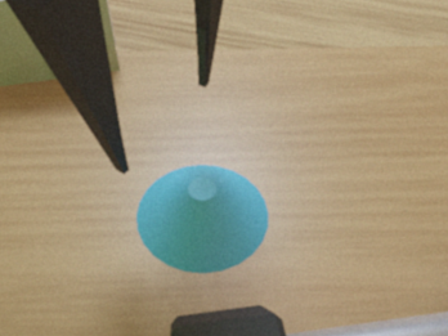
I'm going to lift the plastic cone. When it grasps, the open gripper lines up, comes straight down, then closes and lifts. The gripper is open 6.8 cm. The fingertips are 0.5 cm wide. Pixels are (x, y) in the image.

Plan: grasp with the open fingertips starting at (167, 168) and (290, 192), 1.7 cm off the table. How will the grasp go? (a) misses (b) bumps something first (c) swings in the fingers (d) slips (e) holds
d
